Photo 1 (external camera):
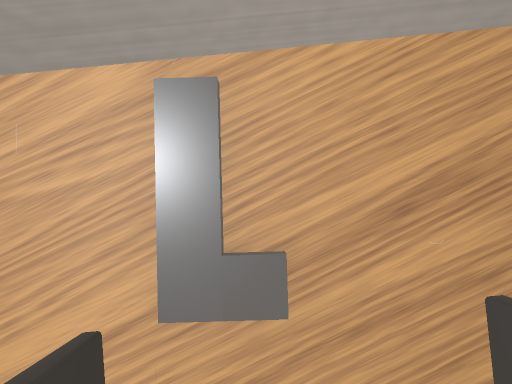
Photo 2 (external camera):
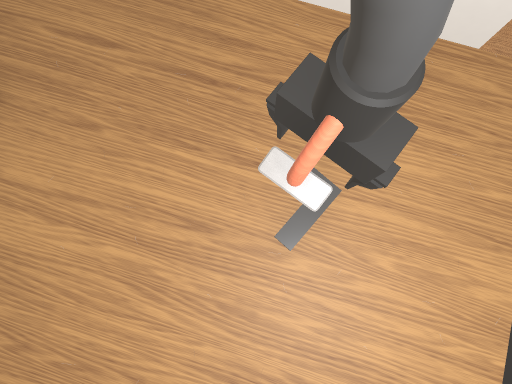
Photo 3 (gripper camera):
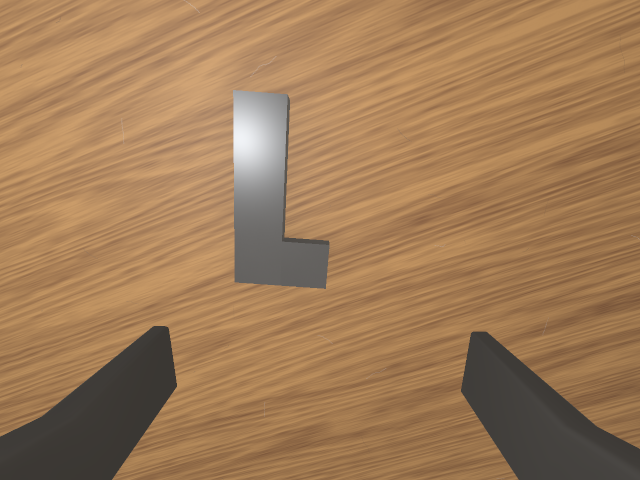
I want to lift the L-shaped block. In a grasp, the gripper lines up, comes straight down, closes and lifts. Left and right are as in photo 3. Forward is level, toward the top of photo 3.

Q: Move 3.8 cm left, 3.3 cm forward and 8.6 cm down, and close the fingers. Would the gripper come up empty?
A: No.
